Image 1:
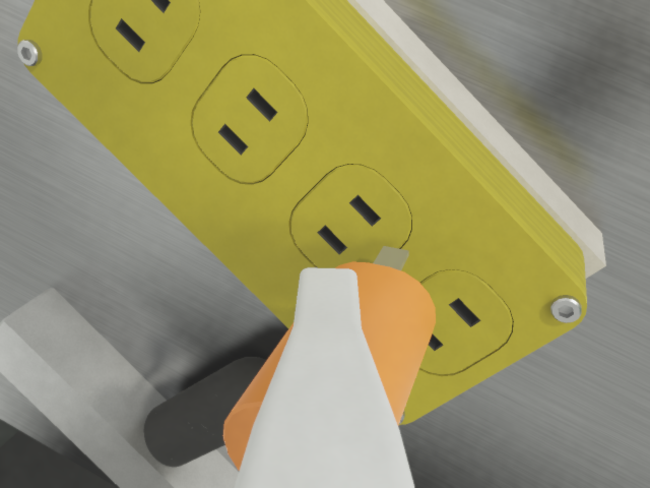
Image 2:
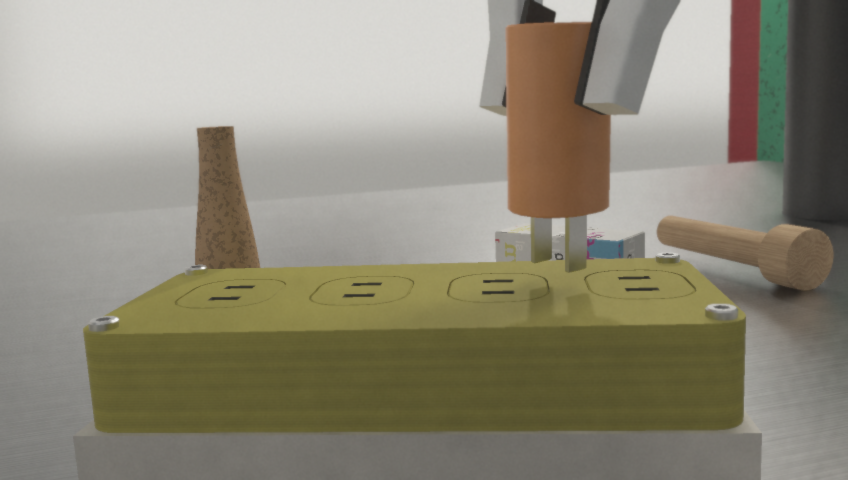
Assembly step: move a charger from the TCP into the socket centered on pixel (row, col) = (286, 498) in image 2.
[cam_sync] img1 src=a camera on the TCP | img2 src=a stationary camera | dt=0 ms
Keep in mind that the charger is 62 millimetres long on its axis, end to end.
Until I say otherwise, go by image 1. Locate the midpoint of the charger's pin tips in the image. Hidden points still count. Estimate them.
(394, 272)
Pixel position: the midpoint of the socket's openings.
(348, 225)
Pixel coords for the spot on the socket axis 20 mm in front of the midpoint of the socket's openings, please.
(321, 260)
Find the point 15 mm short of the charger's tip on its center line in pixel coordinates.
(377, 305)
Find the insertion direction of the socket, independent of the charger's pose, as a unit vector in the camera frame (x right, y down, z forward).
[0.34, -0.42, 0.84]
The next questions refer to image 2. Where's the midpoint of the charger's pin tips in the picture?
(558, 265)
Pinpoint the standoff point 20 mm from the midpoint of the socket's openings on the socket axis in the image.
(495, 211)
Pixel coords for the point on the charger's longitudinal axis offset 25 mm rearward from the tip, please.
(558, 171)
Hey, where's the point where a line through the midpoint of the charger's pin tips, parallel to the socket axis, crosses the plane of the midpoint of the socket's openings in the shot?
(558, 282)
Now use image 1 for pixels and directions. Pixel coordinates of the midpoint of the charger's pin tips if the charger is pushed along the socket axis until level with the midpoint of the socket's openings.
(399, 264)
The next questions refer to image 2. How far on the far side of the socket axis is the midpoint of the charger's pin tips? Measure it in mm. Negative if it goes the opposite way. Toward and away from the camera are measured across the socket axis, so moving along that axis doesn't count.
3.1
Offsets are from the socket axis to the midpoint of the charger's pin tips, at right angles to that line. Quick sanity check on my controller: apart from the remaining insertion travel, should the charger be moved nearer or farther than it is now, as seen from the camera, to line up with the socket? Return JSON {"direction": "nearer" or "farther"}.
{"direction": "nearer"}
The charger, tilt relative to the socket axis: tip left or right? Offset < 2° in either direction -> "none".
none
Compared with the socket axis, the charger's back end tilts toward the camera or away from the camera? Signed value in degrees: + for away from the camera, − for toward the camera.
-3
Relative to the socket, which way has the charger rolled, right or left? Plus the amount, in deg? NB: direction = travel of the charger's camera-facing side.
40° right
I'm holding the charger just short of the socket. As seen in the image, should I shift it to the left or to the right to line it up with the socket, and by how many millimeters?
To the left, 15.7 mm
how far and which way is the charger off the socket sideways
15.7 mm right
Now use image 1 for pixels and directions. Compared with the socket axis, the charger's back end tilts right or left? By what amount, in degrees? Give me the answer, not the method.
1° left
